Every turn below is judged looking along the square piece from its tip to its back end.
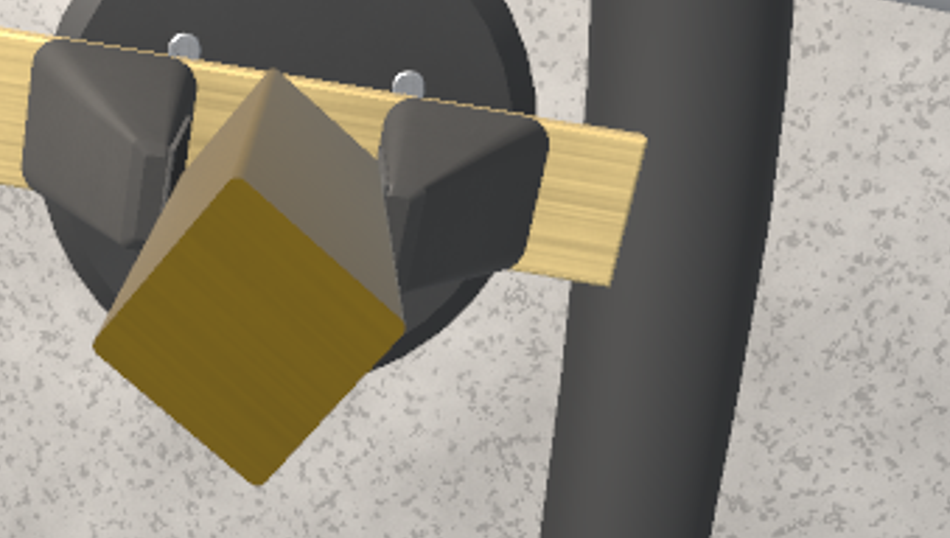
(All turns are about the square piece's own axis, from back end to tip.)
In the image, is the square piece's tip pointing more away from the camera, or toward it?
Toward
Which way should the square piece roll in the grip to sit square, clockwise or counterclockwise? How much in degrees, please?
32° counterclockwise
